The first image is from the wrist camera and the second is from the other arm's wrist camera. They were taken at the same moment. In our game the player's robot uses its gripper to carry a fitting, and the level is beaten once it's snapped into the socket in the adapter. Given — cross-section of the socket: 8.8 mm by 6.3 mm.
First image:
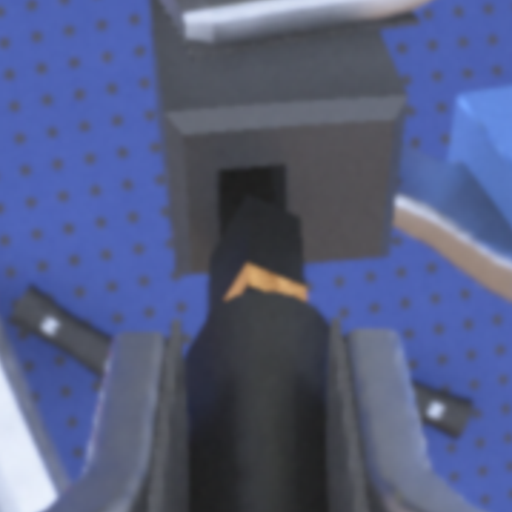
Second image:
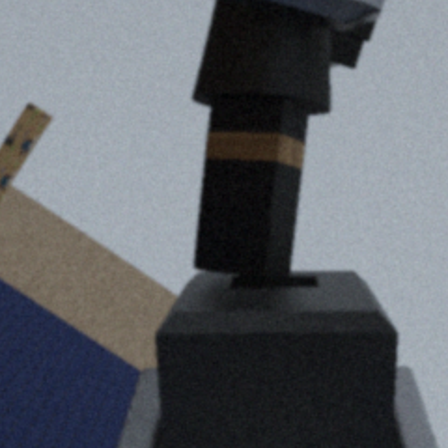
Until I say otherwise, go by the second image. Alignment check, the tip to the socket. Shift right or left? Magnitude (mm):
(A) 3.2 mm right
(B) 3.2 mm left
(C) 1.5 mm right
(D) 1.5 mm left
A
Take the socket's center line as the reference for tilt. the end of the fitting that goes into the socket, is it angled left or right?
left
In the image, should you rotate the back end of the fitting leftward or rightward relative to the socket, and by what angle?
Leftward, 7°
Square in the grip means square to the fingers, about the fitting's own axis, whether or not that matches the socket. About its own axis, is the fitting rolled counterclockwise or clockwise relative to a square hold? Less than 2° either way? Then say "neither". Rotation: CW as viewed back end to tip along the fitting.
Clockwise
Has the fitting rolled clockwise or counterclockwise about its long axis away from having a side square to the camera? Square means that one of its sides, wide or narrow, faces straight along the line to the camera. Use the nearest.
Clockwise
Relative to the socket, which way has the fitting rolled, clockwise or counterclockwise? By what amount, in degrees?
28° clockwise
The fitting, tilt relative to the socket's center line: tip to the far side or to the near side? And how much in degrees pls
7° to the near side
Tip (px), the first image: (254, 235)
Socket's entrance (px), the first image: (252, 204)
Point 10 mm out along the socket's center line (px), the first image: (268, 277)
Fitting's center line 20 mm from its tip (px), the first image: (255, 376)
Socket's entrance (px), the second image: (273, 281)
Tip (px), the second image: (241, 274)
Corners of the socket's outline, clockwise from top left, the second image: (232, 276), (315, 275), (319, 287), (228, 288)
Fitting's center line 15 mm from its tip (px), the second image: (257, 128)
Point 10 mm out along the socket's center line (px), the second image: (272, 183)
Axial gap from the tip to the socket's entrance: 0.8 mm
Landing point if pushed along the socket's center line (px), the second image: (241, 281)
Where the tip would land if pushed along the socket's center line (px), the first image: (253, 230)
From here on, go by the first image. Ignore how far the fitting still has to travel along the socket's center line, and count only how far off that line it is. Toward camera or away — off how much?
3.2 mm away from the camera.
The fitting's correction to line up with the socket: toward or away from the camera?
Toward
